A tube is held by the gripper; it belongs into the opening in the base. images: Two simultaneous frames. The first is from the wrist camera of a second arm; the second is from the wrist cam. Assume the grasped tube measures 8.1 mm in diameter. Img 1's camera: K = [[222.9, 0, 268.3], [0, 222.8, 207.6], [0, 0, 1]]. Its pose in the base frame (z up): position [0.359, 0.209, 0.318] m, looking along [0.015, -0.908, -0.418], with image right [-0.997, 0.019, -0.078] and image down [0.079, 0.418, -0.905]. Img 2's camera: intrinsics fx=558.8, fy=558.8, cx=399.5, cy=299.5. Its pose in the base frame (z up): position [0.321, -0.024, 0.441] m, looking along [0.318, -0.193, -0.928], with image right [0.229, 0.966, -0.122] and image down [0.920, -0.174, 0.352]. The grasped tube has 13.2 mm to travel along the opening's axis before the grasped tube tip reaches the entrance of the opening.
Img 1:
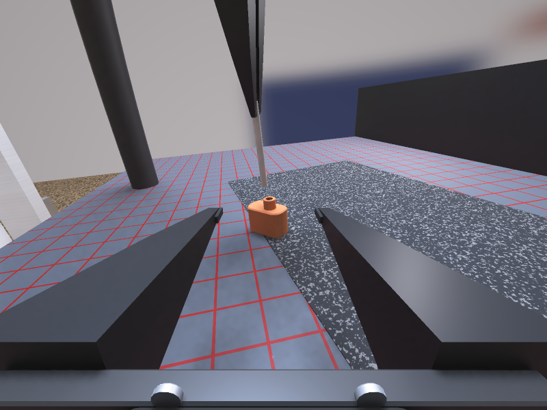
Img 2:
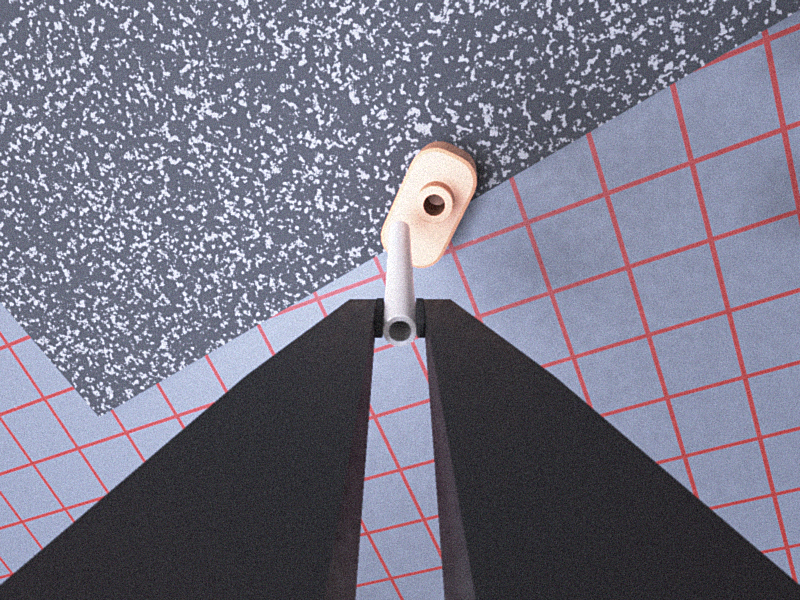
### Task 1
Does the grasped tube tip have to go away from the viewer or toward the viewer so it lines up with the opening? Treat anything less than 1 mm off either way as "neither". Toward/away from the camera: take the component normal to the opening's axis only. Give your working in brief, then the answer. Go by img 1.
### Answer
Tip at x=264, y=185, opening at x=269, y=198
Gap along the axis ≈ 13.2 mm
Pushed straight in, it lands at x=265, y=194
Its miss has a component of 4.1 px away from the viewer
Scale that way ≈ 0.29 px/mm
Offset = 4.1 / 0.29 = 14.1 mm
=> toward
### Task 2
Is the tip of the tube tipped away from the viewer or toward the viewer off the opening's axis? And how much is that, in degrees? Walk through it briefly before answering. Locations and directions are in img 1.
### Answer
If it were straight, the tube would be seen about 71° from end-on
It's seen about 64° from end-on
Its back end leans 71 - 64 = 7° toward the viewer, so its tip points away from the viewer
=> 7° away
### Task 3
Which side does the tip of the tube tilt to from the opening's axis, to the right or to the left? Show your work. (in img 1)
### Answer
Tip at x=264, y=185
50 mm back along its center line: x=259, y=146
If it were straight, that would be at x=260, y=145
The difference has a component of 1.4 px to the left
At about 0.85 px/mm, that's 1.4 / 0.85 = 1.6 mm
Its back end leans asin(1.6 / 50) = 2° that way, so its tip points to the right
=> right
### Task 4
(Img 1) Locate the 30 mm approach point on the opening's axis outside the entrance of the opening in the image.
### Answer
x=267, y=175
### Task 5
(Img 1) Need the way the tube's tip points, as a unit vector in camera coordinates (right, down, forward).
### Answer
[0.11, 0.85, 0.52]
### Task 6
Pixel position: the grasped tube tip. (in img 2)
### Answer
x=400, y=230
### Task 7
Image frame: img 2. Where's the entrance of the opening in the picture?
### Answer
x=434, y=205
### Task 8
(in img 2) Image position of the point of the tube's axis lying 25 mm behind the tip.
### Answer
x=400, y=247
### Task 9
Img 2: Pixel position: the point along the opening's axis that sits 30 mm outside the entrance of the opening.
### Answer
x=428, y=221
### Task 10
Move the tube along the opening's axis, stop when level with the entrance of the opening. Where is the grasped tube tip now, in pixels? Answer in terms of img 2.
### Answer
x=403, y=223
